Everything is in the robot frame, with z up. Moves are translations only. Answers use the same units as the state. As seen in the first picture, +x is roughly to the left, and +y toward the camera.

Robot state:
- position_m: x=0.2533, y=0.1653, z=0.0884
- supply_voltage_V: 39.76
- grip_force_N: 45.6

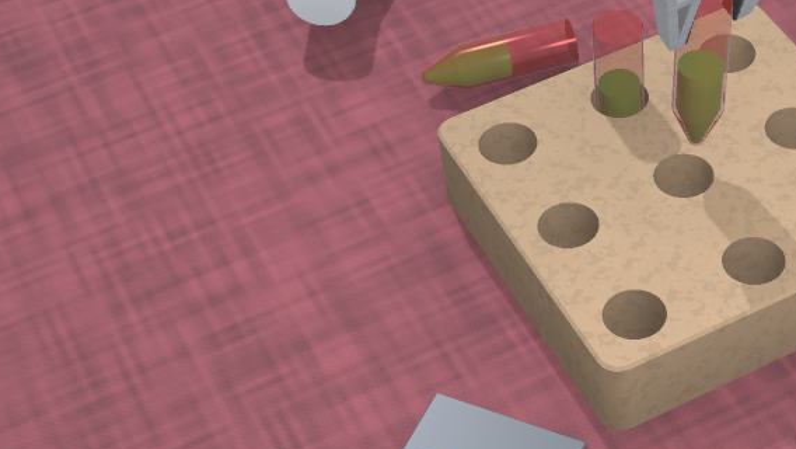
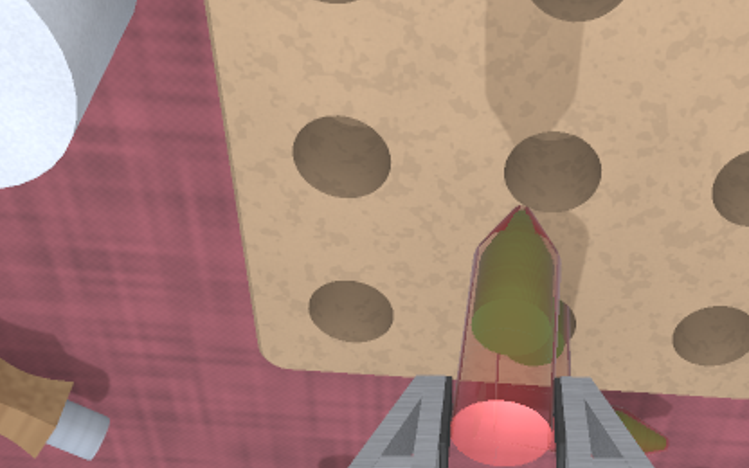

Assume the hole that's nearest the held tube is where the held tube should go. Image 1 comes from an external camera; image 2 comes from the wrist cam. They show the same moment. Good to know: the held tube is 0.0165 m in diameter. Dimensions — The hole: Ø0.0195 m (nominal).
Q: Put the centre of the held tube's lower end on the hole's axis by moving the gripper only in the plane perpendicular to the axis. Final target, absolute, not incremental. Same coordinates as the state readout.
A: x=0.2574, y=0.1702, z=0.0884
